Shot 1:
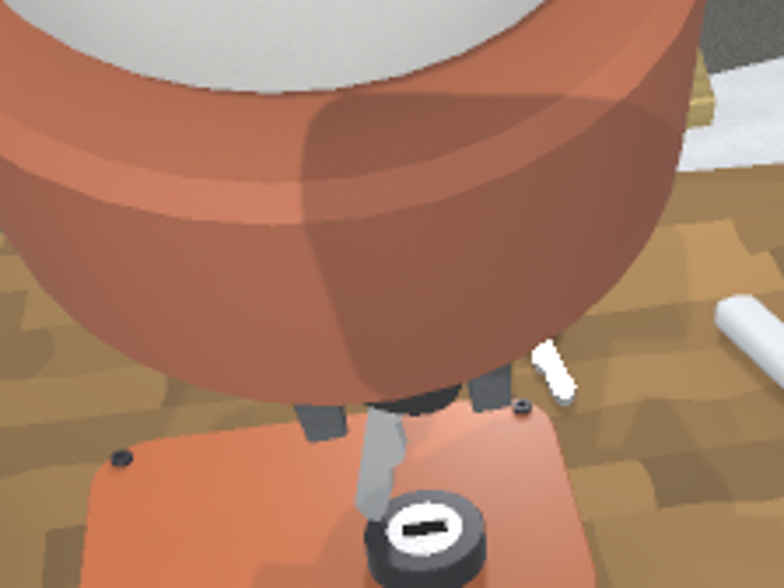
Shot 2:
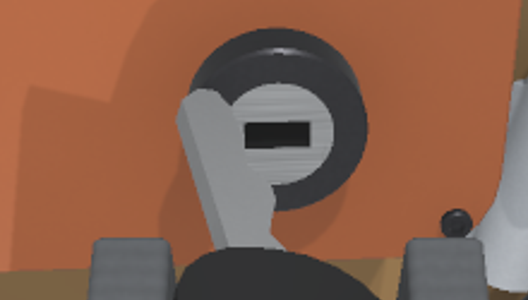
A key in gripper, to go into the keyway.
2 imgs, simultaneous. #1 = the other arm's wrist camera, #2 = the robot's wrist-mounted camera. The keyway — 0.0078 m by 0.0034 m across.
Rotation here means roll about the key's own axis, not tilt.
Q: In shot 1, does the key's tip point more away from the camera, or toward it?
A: away

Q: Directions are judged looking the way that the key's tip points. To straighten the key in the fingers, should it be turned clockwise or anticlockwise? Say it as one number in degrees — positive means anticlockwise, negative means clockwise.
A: 19

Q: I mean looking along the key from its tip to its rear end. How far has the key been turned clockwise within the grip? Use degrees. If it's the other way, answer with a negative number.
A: -19

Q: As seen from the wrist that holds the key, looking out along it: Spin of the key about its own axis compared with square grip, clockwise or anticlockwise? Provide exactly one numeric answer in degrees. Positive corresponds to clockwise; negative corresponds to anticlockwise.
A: 19

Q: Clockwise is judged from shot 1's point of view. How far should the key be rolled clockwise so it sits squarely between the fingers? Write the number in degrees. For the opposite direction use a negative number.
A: -19
